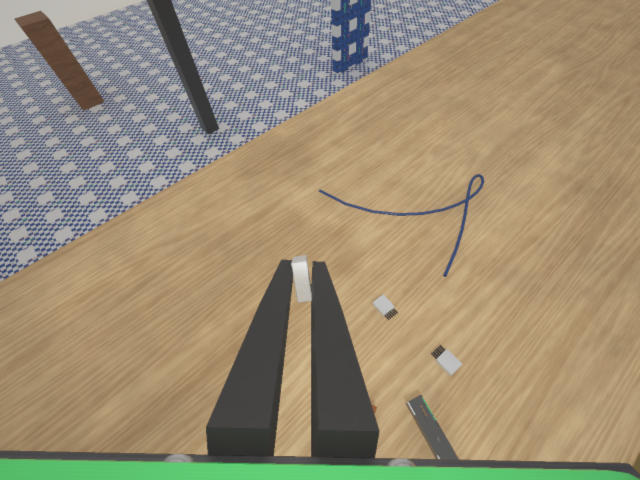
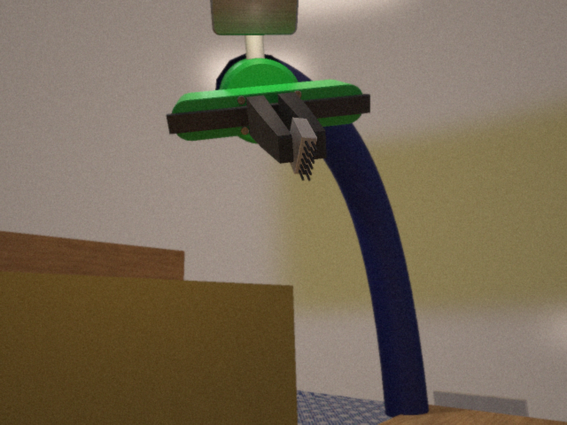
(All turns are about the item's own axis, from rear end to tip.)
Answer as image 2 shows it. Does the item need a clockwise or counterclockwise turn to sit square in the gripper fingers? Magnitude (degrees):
12° counterclockwise
